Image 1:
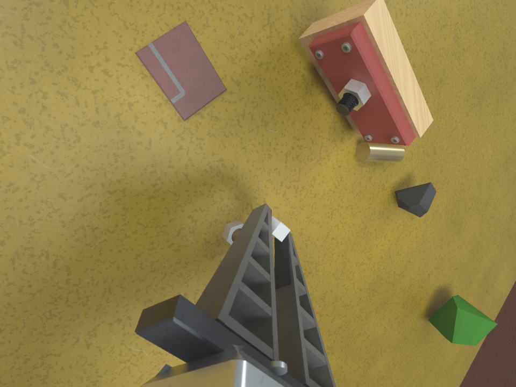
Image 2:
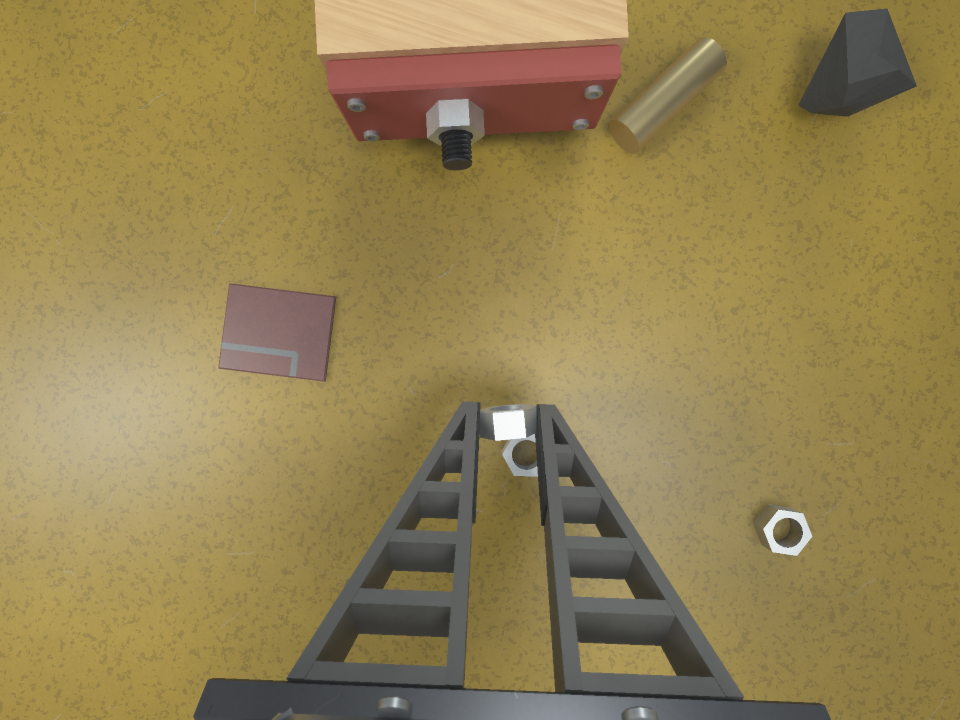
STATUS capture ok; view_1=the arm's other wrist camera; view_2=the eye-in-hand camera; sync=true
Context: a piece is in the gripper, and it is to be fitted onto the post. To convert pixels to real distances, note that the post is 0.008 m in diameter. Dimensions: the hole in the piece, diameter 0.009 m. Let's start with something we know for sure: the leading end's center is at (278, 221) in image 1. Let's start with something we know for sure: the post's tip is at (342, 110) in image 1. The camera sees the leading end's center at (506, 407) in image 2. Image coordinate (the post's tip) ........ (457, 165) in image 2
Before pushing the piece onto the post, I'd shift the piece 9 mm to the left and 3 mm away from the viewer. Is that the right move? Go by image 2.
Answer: Not yet. Tilt the piece's rear end 2.7° to the left and 2.2° toward the viewer, pivoting on its leading end. Then make that move, and slide it straight on.
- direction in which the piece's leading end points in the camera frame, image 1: [0.62, -0.78, 0.11]
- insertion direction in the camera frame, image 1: [0.63, -0.76, 0.16]
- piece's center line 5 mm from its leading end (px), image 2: (508, 427)
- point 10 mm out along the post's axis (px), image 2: (459, 204)
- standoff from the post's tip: 63 mm
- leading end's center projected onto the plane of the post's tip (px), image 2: (494, 158)
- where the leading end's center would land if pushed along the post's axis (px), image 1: (355, 124)
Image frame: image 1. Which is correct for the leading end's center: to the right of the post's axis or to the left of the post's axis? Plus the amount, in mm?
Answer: right, 10 mm
